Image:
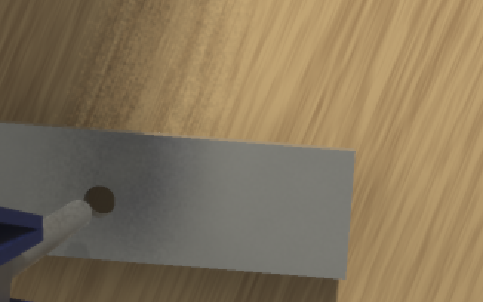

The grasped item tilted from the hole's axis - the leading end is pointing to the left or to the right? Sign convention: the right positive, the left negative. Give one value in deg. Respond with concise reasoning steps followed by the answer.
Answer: Leading end at (79, 213)
10 mm back along its center line: (57, 227)
If it were straight, that would be at (59, 229)
The difference has a component of 1.5 px to the left
At about 5.54 px/mm, that's 1.5 / 5.54 = 0.3 mm
Its tail end leans asin(0.3 / 10) = 2° that way, so its leading end points to the right
Final answer: 2
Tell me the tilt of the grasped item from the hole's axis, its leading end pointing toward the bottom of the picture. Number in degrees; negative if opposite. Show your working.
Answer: Leading end at (79, 213)
10 mm back along its center line: (57, 227)
If it were straight, that would be at (59, 229)
The difference has a component of 1.8 px toward the top of the picture
At about 5.61 px/mm, that's 1.8 / 5.61 = 0.3 mm
Its tail end leans asin(0.3 / 10) = 2° that way, so its leading end points toward the bottom of the picture
Final answer: 2
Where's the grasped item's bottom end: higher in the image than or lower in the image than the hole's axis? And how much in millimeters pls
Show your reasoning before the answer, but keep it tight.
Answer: Leading end at (79, 213), hole at (99, 201)
Gap along the axis ≈ 6.6 mm
Pushed straight in, it lands at (90, 204)
Its miss has a component of 2.5 px toward the bottom of the picture
Scale that way ≈ 4.95 px/mm
Offset = 2.5 / 4.95 = 0.5 mm
Final answer: lower, 0.5 mm
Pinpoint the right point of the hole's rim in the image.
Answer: (115, 201)
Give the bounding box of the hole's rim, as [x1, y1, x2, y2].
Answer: [83, 185, 115, 217]
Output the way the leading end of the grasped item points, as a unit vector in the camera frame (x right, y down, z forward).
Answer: [0.04, 0.06, 1.00]
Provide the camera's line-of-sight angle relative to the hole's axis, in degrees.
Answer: 23 degrees
